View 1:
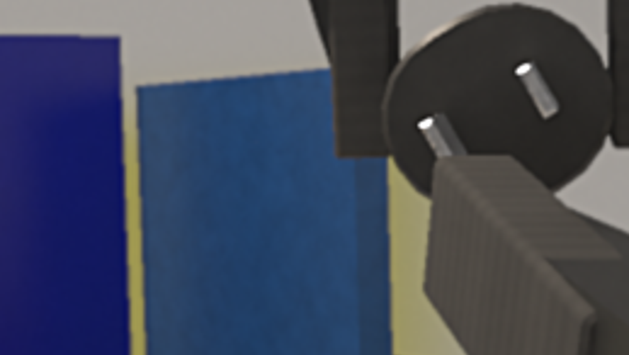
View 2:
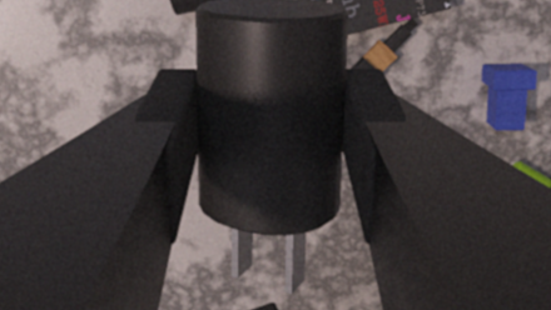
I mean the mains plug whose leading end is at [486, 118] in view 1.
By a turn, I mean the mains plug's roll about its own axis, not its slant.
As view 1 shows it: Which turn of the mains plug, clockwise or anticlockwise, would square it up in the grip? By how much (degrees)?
28 deg clockwise

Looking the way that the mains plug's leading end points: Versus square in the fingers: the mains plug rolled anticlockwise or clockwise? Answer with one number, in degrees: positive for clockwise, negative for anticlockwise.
28

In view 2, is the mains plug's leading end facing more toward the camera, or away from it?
Away

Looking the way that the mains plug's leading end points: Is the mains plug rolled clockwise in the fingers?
Yes

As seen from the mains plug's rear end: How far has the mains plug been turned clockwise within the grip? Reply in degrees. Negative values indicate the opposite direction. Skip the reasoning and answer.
28
